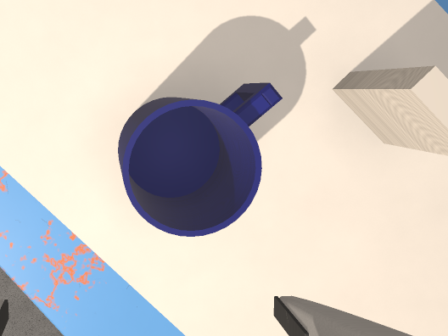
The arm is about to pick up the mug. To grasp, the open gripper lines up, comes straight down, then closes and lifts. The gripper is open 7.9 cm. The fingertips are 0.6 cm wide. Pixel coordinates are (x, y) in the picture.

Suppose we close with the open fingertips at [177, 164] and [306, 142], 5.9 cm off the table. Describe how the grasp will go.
It's held firmly, and lifts cleanly.
